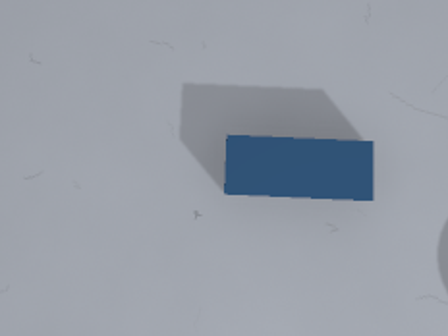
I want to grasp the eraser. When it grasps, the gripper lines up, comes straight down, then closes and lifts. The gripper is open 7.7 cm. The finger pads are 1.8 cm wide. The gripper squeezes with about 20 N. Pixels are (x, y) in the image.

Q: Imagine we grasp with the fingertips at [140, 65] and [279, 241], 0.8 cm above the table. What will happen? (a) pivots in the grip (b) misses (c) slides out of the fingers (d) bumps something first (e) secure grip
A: c
